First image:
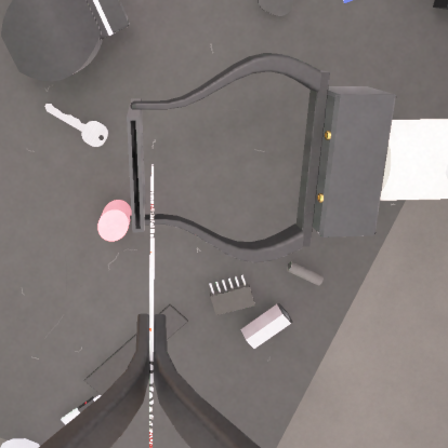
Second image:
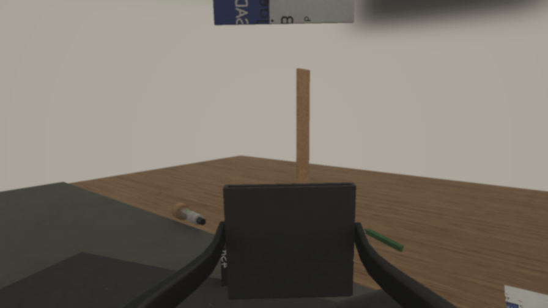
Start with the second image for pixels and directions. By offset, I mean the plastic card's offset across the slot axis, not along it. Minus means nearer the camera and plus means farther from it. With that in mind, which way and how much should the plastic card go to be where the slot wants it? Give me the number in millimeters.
+8.3 mm

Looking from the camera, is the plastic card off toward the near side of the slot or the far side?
Near side

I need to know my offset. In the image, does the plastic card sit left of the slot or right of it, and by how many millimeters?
Left of it, 1.8 mm
